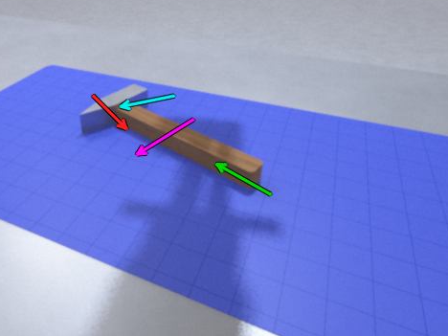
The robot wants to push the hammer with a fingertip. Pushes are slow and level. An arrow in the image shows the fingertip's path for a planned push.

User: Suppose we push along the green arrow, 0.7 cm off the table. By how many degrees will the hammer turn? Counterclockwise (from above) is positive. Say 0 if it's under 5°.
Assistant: 0
